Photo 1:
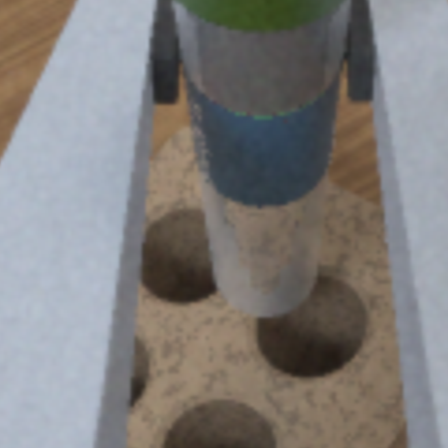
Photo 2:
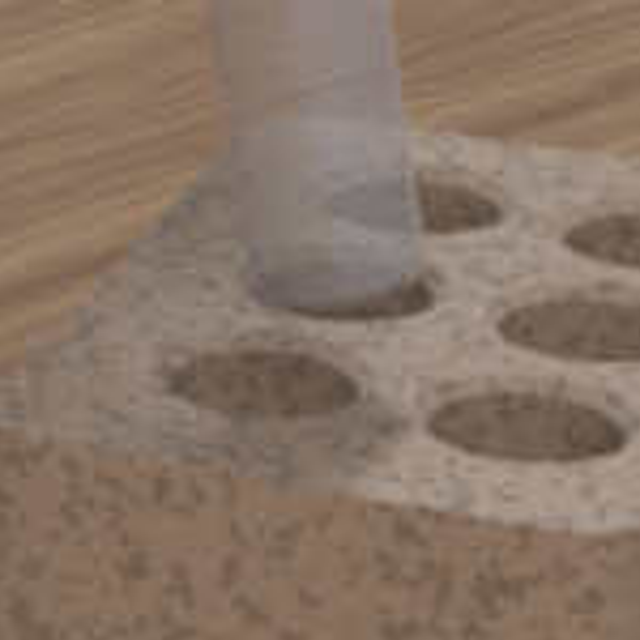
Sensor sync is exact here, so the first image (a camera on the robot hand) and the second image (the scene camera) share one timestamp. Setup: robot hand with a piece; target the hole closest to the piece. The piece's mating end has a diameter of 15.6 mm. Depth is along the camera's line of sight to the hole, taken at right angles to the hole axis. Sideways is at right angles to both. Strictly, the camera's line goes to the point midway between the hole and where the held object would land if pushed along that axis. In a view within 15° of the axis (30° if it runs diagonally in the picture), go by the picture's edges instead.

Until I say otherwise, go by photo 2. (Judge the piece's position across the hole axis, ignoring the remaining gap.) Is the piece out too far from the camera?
No

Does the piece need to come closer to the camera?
No.

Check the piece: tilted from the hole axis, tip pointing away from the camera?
no

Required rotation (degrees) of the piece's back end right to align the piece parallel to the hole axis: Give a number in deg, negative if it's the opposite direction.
14

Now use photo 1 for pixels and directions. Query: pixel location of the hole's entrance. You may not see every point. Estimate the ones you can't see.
(309, 322)

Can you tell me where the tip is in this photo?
(265, 269)

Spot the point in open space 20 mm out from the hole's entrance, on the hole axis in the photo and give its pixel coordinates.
(284, 273)

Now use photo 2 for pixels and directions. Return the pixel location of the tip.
(341, 285)

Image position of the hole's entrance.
(264, 373)

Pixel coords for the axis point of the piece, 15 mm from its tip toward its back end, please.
(315, 124)

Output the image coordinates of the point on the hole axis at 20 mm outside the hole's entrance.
(281, 167)

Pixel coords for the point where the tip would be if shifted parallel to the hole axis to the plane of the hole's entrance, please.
(331, 391)

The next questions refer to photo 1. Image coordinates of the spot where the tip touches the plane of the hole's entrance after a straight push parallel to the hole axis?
(278, 295)

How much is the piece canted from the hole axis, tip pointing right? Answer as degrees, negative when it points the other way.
-7

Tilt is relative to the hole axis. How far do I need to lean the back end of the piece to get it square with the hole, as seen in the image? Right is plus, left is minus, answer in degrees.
-7°
